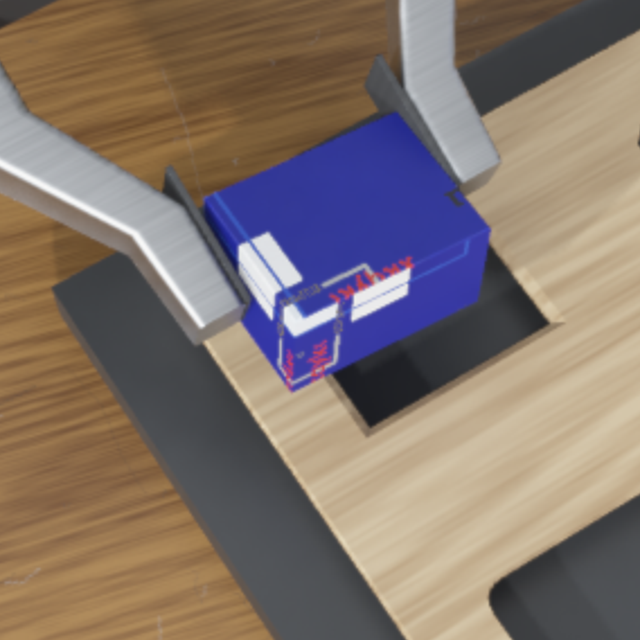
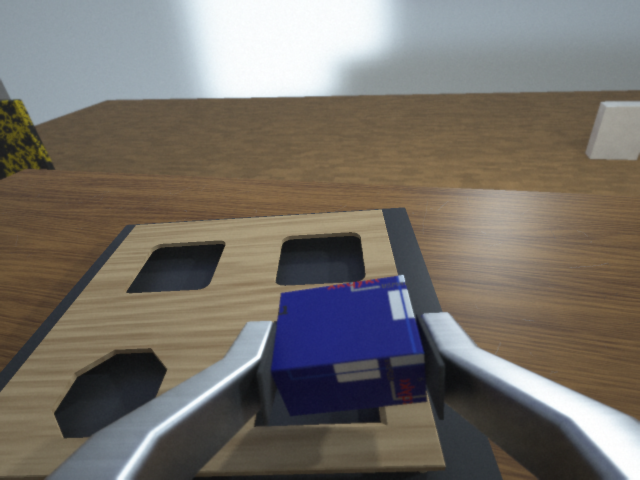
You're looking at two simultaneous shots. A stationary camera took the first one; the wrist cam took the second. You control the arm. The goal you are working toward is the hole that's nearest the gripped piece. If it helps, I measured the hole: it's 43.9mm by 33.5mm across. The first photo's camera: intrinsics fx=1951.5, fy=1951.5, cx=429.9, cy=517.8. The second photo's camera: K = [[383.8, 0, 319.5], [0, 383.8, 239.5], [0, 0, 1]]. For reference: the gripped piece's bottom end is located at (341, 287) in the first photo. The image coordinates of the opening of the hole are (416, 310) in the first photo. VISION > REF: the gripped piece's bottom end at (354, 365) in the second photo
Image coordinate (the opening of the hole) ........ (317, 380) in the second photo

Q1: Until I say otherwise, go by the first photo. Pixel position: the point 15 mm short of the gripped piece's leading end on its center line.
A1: (345, 241)

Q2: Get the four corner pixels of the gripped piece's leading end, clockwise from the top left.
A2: (204, 273), (388, 187), (477, 301), (291, 394)

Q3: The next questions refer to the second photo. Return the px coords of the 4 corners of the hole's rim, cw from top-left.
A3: (265, 348), (371, 343), (381, 420), (252, 424)

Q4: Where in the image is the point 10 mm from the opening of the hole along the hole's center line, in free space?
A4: (314, 363)

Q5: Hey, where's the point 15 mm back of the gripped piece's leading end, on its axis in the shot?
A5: (347, 337)

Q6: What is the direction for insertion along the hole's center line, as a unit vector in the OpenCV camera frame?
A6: [0.08, 0.84, 0.54]

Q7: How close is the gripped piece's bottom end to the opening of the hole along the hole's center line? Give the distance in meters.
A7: 0.014 m

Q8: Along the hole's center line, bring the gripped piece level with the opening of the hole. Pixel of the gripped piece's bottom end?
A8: (355, 391)

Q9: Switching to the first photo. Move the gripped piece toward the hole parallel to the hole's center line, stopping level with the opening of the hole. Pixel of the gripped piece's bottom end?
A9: (343, 323)

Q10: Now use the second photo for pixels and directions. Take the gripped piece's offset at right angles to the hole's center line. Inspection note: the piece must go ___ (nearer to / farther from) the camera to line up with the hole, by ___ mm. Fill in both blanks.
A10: Farther from, 6 mm

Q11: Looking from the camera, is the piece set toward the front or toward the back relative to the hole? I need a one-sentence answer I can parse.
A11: It is set toward the front.

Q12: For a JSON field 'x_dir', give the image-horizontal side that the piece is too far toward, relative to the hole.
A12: right

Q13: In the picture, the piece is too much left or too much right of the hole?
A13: Too much right

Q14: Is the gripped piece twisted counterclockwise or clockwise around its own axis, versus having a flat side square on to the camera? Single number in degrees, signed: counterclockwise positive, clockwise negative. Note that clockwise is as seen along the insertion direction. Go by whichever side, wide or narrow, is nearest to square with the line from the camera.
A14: -8

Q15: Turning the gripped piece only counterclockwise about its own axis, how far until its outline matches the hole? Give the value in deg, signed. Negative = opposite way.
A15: 0

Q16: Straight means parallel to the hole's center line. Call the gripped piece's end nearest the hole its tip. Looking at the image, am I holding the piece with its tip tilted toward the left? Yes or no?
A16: No

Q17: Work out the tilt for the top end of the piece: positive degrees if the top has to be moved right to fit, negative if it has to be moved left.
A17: +7°

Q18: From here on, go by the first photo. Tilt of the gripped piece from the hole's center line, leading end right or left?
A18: Left

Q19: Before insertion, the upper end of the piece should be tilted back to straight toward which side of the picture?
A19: Left

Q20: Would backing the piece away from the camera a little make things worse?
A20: No

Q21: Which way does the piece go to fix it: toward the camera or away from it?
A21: Away from the camera, 3 mm.
